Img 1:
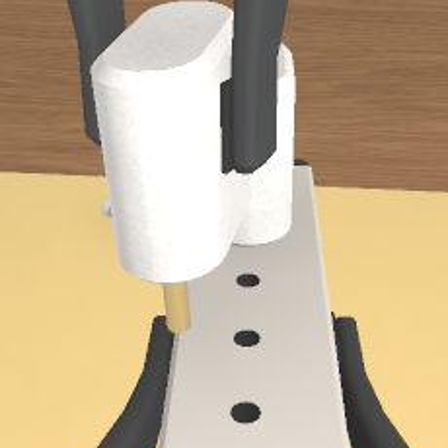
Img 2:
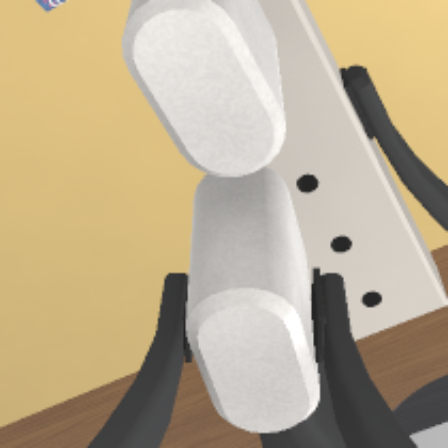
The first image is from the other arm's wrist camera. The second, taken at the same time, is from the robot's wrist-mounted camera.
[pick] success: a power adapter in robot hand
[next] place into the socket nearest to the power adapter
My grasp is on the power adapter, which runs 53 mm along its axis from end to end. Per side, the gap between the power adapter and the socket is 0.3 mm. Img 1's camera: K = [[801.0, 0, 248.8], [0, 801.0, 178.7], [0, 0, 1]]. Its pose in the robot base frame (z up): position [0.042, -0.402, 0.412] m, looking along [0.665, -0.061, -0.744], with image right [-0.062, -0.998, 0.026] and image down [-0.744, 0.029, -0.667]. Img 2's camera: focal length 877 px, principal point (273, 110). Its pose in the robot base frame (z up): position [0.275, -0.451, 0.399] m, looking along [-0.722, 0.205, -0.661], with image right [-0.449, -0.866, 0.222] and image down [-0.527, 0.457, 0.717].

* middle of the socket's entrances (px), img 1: (247, 307)
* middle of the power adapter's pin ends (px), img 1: (194, 294)
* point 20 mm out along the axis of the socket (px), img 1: (247, 219)
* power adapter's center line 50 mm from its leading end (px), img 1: (172, 52)
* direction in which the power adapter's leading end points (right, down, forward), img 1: [0.04, 0.86, 0.51]
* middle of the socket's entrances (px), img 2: (289, 151)
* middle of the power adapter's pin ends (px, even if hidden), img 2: (250, 182)
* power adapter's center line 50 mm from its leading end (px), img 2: (255, 357)
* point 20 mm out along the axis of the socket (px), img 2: (296, 203)
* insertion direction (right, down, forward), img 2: [-0.05, -0.48, 0.88]
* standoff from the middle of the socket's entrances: 3.7 mm
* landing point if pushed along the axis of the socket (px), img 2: (250, 173)
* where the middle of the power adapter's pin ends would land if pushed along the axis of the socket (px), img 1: (194, 310)

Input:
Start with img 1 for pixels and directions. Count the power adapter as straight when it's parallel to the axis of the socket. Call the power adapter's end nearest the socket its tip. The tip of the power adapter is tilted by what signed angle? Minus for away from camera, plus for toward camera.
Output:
-3°

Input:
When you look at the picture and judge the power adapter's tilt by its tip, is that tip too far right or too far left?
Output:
The tip is too far right.

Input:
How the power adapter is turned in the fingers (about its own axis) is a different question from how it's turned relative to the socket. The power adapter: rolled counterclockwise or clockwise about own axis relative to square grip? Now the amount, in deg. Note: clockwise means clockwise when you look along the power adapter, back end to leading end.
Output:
counterclockwise, 14°

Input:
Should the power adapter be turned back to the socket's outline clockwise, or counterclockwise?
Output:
counterclockwise

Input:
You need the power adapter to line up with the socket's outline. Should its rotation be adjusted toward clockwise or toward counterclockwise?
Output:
It should be adjusted toward counterclockwise.

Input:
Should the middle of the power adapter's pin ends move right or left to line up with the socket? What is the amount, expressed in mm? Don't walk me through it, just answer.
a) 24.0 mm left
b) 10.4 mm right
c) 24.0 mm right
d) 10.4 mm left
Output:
b

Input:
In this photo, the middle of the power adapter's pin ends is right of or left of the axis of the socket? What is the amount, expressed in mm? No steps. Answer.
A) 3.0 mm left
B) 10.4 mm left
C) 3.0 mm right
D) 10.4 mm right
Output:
B

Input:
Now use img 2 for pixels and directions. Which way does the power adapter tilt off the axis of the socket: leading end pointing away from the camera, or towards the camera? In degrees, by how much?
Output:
towards, 4°

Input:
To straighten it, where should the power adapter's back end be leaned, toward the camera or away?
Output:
It should be leaned toward the camera.

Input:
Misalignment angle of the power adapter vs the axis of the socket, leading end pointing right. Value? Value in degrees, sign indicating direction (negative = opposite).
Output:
+1

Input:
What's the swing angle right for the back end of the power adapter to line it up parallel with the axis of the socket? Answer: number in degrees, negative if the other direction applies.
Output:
+1

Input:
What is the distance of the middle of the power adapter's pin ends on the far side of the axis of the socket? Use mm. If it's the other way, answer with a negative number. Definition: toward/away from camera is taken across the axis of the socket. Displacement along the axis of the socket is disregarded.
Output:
+4.7
